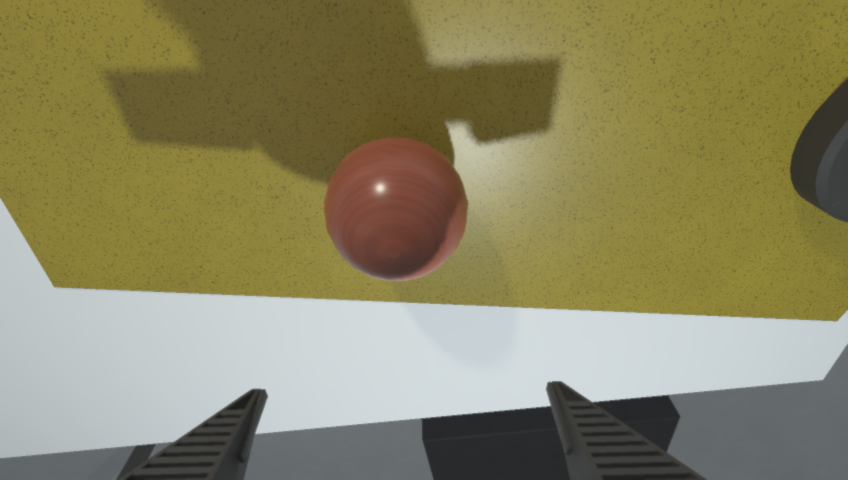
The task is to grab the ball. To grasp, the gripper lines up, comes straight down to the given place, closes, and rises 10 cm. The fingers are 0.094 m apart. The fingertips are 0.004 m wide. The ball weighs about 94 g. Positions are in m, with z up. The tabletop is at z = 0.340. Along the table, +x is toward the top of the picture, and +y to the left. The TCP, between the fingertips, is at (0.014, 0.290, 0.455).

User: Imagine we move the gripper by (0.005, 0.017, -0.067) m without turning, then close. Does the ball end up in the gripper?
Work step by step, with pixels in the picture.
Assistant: Open fingertips: (273, 258) and (474, 253)
Their height above the table: 0.048 m
Way in: clear.
The fingers overlap it by 0.015 m from their tips.
They meet a corner or a slope.
That's too steep for friction to hold.
Answer: No
